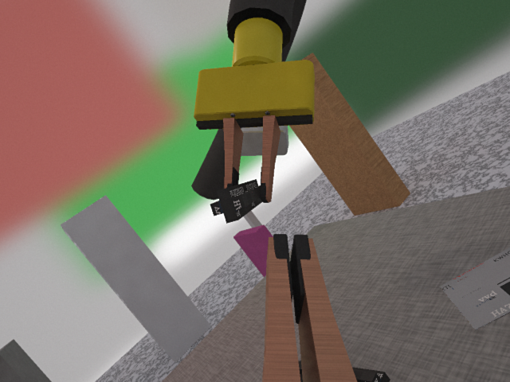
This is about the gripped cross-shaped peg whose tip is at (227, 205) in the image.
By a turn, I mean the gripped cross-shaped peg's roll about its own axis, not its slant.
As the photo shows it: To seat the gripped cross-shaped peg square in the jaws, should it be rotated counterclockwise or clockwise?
Clockwise

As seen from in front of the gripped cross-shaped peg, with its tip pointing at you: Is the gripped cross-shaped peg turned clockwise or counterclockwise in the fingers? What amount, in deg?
Counterclockwise, 16°

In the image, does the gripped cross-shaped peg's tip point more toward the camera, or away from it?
Toward
